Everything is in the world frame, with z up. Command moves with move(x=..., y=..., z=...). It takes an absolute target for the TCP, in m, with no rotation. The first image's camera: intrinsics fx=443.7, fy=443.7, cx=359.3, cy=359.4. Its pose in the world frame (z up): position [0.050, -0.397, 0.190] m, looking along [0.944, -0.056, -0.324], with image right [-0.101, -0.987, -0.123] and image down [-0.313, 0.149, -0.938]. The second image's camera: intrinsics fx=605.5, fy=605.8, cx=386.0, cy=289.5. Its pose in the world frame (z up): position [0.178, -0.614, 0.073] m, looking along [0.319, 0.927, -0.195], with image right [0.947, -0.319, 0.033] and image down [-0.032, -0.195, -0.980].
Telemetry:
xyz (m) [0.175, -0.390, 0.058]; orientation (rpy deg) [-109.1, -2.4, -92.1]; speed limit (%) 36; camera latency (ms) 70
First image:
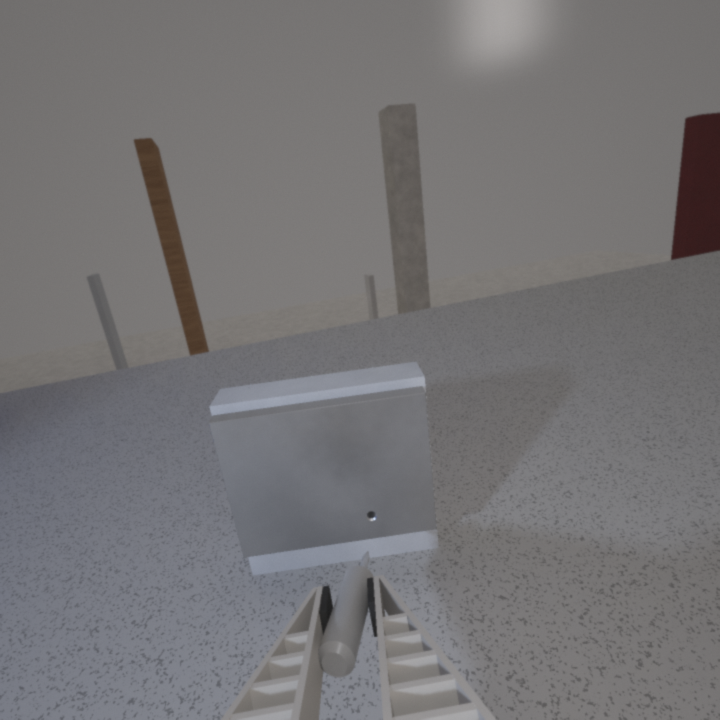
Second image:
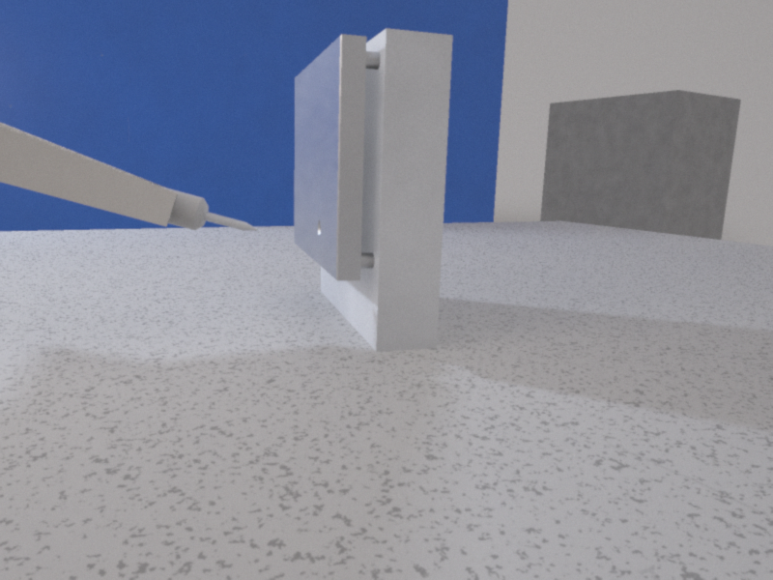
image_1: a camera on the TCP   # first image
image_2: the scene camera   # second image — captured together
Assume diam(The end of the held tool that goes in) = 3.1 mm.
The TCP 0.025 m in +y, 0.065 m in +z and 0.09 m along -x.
move(x=0.085, y=-0.365, z=0.123)

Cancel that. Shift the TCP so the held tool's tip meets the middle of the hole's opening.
move(x=0.196, y=-0.394, z=0.059)
